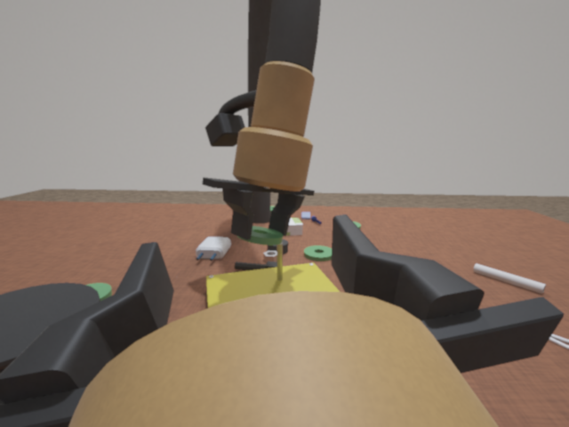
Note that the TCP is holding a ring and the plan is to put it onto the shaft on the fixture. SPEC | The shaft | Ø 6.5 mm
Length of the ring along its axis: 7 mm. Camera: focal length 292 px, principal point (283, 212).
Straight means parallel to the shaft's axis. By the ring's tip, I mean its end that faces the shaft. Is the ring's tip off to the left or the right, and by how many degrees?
The left, 10°

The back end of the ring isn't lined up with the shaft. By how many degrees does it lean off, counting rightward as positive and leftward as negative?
+10°

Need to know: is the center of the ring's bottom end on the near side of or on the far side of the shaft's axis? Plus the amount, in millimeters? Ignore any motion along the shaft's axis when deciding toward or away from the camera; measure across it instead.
Unclear from this view: probably between 35.0 mm to the near side and 23.0 mm to the near side. A closer look or another angle would help.

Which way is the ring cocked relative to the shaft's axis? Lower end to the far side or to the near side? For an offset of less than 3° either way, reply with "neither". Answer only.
Near side

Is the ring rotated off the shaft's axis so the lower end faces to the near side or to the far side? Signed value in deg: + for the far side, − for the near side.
-6

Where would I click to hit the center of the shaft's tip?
(279, 242)

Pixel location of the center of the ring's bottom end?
(259, 238)

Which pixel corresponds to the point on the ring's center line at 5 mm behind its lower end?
(260, 233)

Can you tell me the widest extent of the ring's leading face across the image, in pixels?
46

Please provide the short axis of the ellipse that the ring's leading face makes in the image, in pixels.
12

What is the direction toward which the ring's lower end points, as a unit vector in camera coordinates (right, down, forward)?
[-0.18, 0.97, 0.15]

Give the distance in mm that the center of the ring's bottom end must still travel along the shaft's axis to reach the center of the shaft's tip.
14.8 mm

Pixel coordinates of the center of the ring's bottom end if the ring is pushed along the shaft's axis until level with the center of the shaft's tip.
(259, 252)
